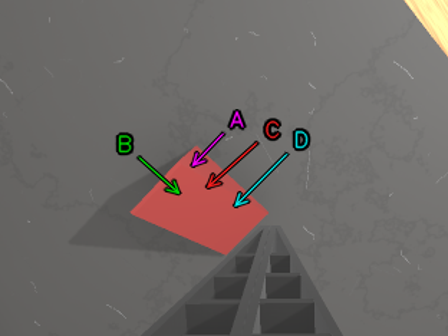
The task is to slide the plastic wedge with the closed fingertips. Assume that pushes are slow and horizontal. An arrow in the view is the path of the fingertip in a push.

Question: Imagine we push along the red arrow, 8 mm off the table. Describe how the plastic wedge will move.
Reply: It slides along with almost no turn.
